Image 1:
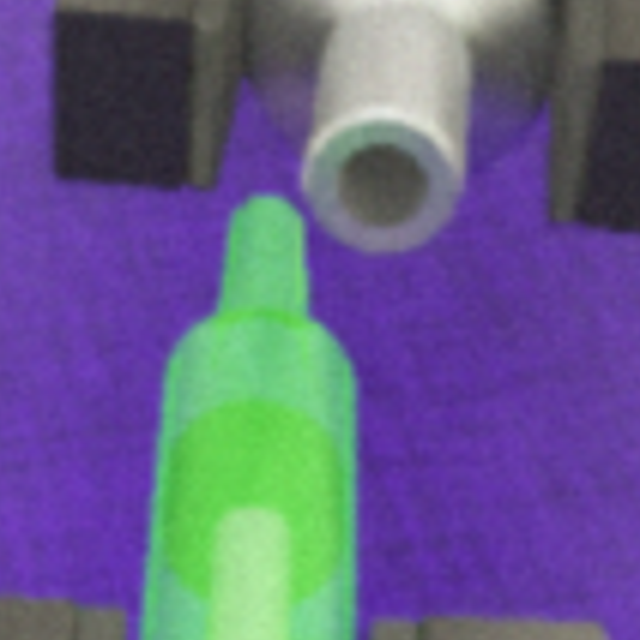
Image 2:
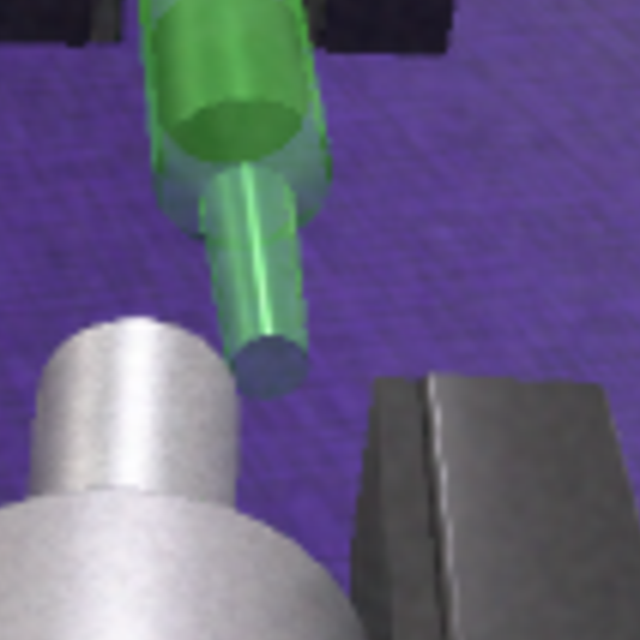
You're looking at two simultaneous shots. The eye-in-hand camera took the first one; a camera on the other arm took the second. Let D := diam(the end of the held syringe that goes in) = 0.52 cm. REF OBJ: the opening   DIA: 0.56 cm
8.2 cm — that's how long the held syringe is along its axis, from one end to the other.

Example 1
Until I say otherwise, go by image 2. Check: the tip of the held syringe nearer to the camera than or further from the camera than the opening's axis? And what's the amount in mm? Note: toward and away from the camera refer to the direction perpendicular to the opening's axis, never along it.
Further, 1.5 mm
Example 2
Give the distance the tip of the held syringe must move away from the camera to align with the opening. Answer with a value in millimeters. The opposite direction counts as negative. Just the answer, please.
-1.5
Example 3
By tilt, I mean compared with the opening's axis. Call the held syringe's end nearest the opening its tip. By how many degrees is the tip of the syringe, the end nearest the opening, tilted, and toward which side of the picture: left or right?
4° to the right
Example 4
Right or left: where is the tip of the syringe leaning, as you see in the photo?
right
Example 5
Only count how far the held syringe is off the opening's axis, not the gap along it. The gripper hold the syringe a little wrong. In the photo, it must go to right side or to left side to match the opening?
Left side
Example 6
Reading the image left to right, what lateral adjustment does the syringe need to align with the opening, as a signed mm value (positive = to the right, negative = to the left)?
-6.4 mm
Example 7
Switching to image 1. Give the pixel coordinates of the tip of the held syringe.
(266, 228)
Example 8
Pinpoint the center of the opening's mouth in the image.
(381, 186)
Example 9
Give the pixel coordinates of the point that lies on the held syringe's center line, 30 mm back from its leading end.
(253, 518)
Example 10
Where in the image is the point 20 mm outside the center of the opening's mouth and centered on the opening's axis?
(359, 357)
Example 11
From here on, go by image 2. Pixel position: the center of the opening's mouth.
(137, 395)
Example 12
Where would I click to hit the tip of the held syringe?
(268, 367)
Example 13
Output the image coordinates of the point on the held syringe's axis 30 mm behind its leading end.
(228, 64)
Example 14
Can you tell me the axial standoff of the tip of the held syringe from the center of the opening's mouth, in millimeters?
4.3 mm
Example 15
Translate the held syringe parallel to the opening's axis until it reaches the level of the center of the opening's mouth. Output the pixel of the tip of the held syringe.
(269, 421)
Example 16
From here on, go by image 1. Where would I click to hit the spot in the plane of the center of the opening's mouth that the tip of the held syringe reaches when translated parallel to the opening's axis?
(273, 194)
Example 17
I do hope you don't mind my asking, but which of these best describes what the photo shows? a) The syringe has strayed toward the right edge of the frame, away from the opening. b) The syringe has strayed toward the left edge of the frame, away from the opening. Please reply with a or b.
b
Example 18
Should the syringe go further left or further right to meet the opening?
right
